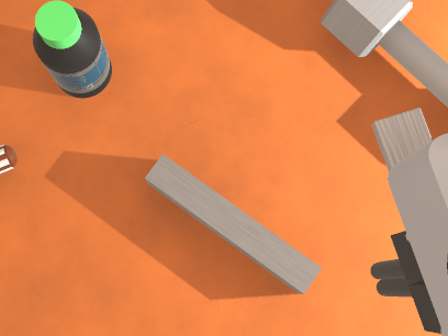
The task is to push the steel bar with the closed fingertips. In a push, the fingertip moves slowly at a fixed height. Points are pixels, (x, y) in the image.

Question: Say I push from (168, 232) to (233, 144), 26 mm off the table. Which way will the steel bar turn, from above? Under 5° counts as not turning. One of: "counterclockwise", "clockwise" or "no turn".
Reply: clockwise

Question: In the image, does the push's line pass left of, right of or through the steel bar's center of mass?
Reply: Left of it

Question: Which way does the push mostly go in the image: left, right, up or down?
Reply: up
